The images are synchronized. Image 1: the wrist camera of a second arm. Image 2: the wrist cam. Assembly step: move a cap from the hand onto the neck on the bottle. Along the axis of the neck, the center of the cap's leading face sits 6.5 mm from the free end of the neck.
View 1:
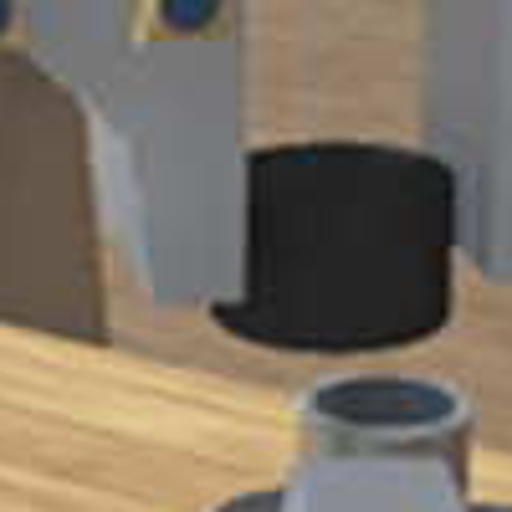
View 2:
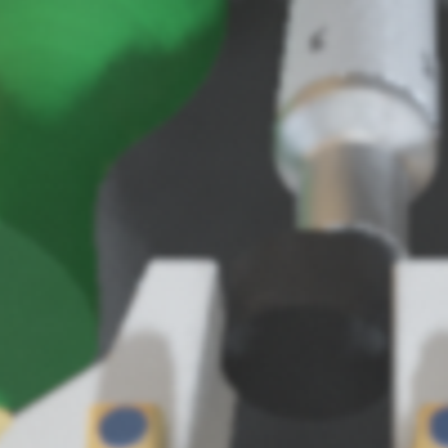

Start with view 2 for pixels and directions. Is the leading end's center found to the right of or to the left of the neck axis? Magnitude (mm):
left, 4 mm
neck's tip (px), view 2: [350, 267]
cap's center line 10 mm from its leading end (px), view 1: [332, 195]
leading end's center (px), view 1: [329, 314]
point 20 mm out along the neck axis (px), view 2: [344, 398]
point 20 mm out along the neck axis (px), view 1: [391, 161]
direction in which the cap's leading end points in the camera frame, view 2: [0.00, -0.68, 0.73]
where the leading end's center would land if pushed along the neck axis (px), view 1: [328, 390]

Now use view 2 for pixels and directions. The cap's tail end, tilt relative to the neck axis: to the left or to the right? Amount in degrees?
left, 0.1°
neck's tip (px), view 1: [384, 401]

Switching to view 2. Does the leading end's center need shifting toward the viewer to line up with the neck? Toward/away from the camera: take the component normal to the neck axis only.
no

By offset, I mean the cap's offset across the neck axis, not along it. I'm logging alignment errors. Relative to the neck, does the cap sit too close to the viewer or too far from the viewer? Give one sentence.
It sits too close to the viewer.
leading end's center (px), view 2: [314, 287]
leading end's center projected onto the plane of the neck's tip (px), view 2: [317, 248]
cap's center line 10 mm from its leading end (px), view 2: [309, 354]
